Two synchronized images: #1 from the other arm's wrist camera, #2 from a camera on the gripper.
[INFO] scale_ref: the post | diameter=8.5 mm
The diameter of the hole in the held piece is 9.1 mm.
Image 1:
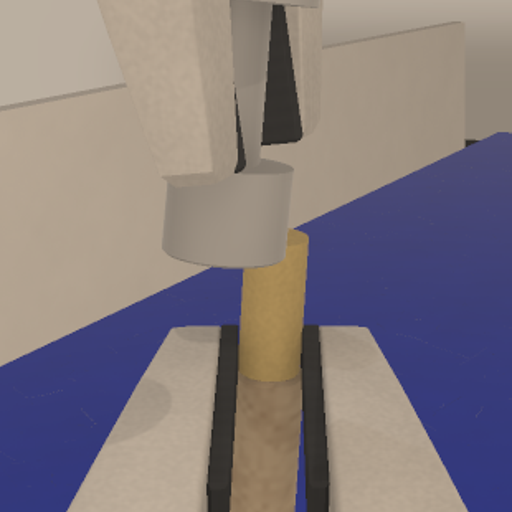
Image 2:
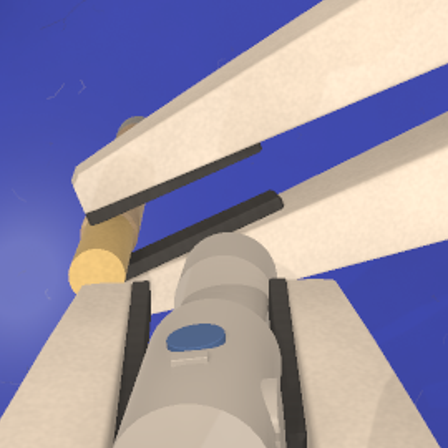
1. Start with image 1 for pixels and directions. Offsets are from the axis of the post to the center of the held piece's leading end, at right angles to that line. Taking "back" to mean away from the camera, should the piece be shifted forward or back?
back
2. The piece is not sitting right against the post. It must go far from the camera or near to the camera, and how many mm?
Far from the camera, by 19 mm.
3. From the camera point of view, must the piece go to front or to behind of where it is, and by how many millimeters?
To behind, 19 mm
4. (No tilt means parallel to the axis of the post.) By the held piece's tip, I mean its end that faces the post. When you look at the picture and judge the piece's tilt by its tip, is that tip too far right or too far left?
The tip is too far left.
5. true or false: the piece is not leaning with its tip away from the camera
true
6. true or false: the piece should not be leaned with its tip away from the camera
false
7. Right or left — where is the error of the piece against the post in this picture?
Left
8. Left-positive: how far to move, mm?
-6 mm
